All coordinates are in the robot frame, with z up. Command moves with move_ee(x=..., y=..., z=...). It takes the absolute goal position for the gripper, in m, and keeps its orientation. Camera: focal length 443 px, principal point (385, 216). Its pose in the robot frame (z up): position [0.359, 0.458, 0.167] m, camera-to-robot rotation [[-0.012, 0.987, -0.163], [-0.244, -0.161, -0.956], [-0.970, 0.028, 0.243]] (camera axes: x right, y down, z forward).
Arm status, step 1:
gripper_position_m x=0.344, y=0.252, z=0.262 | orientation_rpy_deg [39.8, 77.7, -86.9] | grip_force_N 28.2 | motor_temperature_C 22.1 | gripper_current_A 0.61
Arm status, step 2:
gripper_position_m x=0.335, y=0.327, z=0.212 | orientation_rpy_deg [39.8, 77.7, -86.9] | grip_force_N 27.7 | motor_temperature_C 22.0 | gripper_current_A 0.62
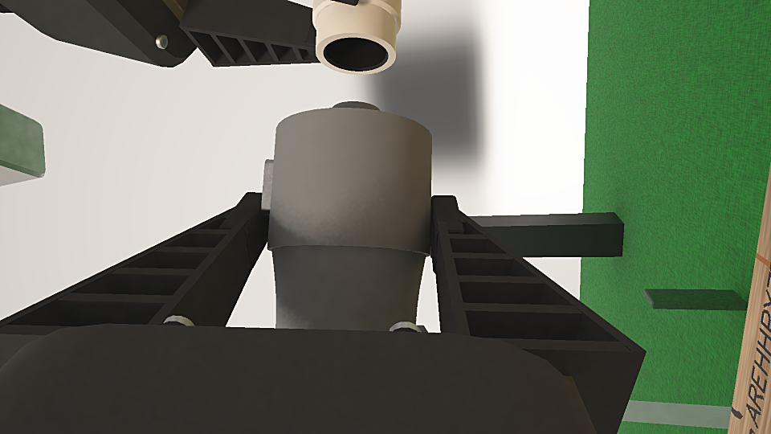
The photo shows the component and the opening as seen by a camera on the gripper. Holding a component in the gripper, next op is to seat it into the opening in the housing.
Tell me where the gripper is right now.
x=0.335, y=0.327, z=0.212
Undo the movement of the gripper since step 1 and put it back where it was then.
move_ee(x=0.344, y=0.252, z=0.262)
